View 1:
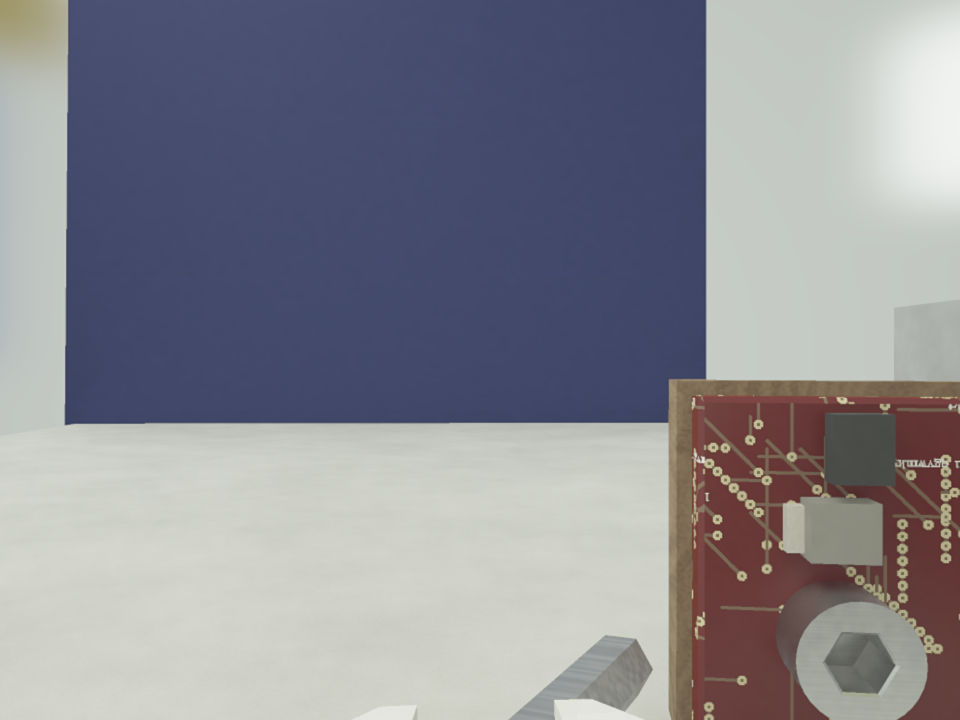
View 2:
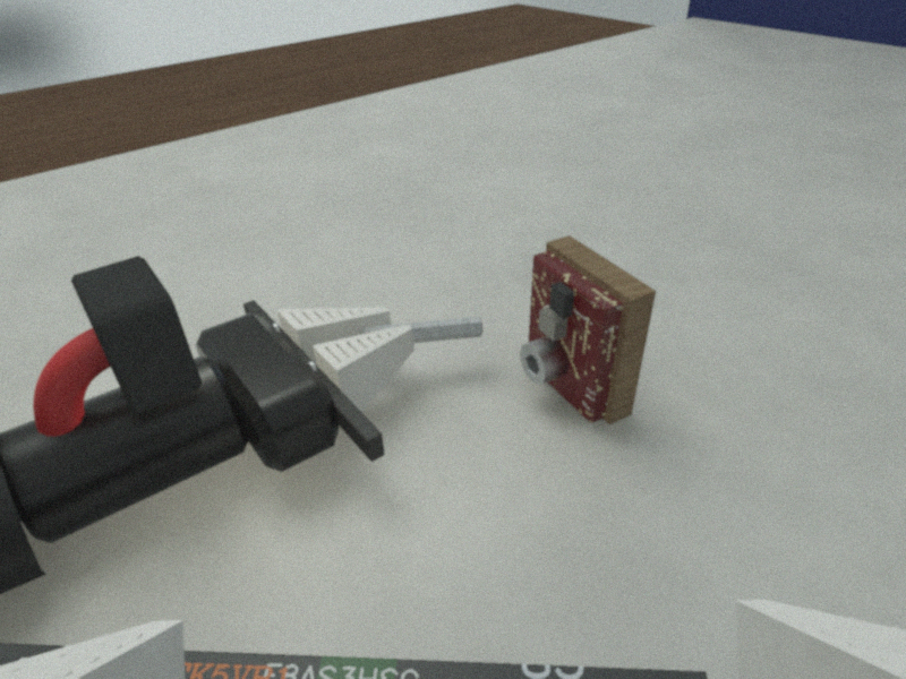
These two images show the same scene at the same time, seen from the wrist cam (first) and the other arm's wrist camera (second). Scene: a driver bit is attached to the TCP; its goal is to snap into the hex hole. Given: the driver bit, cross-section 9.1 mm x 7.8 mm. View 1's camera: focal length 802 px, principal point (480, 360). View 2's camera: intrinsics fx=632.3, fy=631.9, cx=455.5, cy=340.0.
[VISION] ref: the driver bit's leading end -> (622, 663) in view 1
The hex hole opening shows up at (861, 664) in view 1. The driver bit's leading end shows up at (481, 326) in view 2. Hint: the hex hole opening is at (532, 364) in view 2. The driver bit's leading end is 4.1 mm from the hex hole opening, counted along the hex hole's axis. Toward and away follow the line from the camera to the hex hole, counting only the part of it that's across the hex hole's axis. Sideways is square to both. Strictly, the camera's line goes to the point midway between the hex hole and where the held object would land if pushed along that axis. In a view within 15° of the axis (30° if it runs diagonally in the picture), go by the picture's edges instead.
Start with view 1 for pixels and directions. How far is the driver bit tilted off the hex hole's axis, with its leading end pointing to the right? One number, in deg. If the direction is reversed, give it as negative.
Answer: +17
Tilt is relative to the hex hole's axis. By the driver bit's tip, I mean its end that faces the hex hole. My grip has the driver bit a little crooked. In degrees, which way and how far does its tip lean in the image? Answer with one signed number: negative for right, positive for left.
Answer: -17°
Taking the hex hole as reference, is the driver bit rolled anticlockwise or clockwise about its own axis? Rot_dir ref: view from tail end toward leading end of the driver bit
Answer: anticlockwise
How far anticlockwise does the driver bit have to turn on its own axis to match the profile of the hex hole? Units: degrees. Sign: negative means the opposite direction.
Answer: -2
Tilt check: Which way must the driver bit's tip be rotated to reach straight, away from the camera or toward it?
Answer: The tip must be rotated 11° toward the camera.
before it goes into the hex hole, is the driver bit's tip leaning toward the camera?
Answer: no
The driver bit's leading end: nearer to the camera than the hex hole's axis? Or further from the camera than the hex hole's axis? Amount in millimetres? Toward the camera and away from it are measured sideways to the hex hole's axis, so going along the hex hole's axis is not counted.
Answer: nearer, 16 mm
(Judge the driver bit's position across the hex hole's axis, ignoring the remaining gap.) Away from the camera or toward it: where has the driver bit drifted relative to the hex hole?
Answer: Toward it
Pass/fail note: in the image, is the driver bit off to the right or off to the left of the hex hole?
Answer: Off to the left
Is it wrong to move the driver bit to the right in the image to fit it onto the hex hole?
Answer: No
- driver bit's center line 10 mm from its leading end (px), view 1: (599, 687)
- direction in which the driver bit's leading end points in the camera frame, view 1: [0.46, 0.02, 0.89]
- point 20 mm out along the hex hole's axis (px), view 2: (490, 380)
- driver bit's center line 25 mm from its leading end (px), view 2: (425, 331)
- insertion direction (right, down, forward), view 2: [0.87, -0.30, 0.38]
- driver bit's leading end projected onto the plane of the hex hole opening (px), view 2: (489, 323)
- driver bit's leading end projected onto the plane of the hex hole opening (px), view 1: (621, 653)
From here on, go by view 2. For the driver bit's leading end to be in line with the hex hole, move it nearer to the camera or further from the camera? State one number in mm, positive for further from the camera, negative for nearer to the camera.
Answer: -25
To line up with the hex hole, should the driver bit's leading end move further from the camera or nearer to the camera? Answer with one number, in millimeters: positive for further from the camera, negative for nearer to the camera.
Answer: -25
